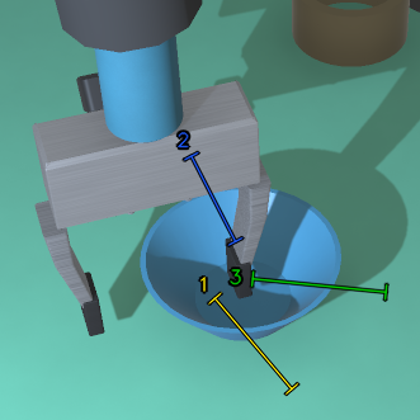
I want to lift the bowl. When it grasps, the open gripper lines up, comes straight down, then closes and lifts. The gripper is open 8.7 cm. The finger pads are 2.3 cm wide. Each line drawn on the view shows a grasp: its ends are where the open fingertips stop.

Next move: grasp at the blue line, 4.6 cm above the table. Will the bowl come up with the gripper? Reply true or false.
false
